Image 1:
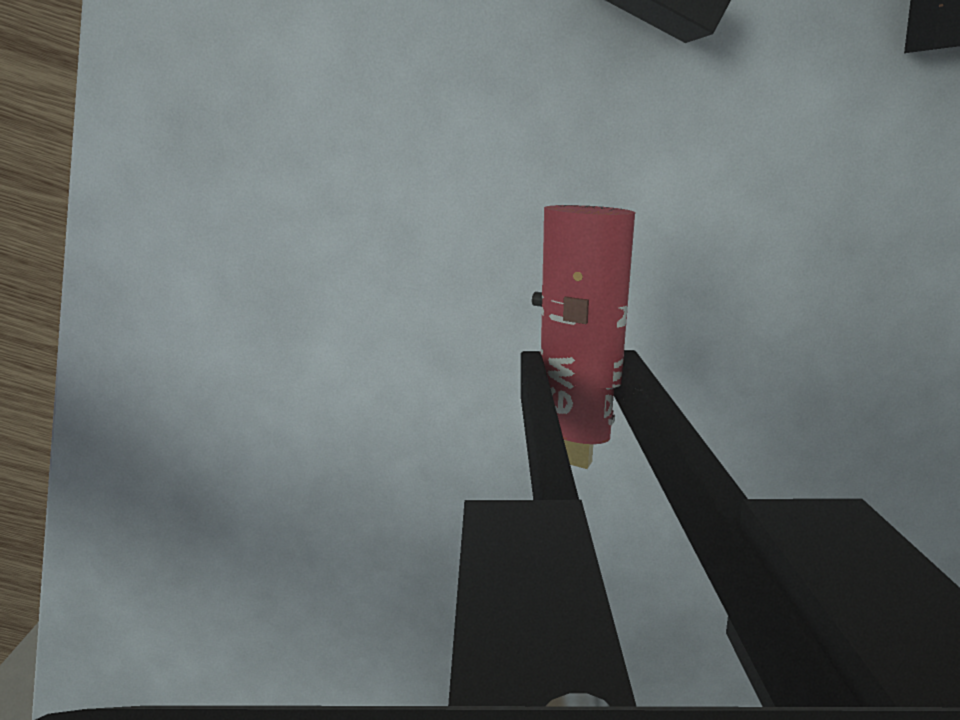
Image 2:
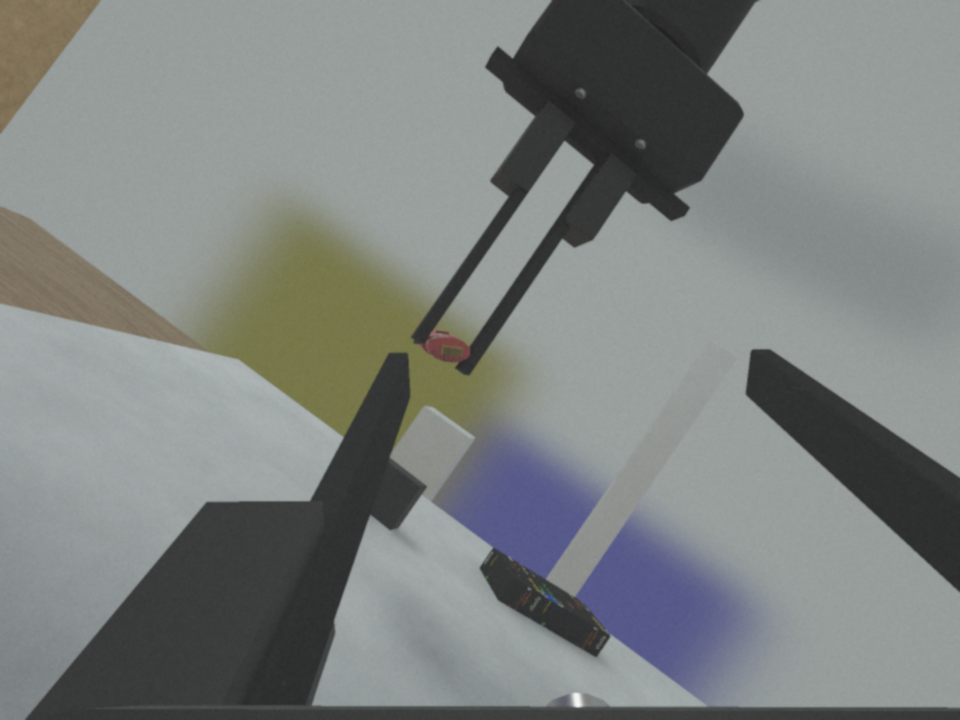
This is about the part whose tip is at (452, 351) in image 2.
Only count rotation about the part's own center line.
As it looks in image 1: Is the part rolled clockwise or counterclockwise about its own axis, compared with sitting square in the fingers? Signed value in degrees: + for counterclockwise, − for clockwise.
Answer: -27
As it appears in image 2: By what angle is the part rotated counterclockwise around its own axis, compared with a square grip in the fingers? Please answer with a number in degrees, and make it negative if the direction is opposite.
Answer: 27
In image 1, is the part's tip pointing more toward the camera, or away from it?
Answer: away
